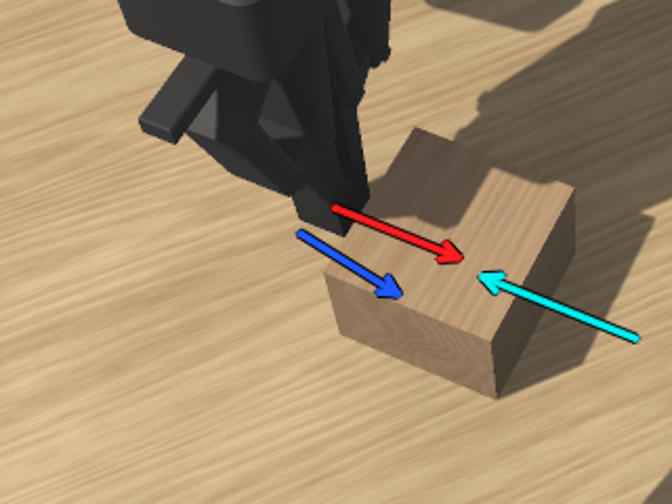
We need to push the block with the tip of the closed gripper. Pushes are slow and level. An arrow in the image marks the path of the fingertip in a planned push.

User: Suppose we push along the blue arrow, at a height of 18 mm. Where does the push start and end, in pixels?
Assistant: From [300, 233] to [397, 293]

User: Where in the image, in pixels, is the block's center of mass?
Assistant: [455, 262]

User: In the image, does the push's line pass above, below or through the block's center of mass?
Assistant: Below it

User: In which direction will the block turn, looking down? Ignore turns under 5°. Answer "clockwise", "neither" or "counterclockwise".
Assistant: counterclockwise
